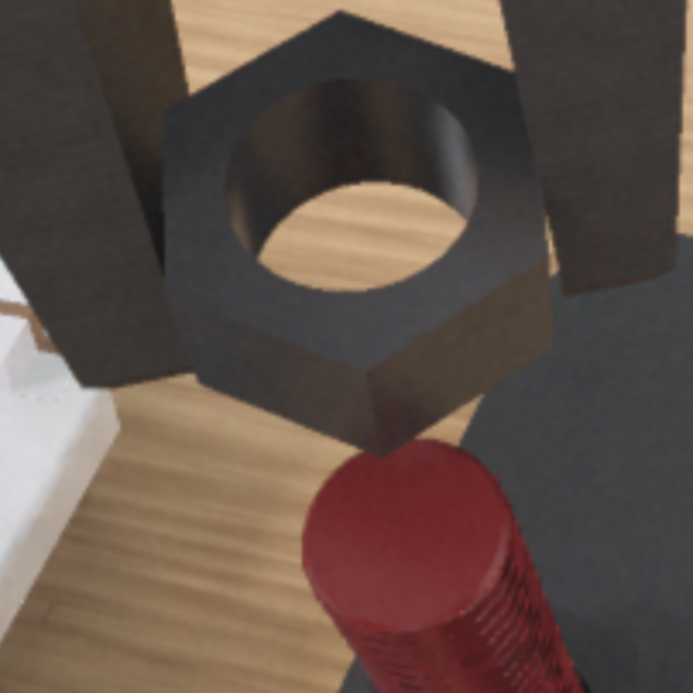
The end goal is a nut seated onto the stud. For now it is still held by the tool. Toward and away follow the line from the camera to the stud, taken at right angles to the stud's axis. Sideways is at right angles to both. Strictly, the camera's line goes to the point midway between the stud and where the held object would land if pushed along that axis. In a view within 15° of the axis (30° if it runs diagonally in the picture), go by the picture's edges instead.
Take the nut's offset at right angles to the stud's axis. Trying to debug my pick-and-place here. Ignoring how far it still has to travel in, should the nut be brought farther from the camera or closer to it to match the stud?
Closer
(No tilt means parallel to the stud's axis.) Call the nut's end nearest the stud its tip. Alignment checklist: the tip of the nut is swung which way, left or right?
left
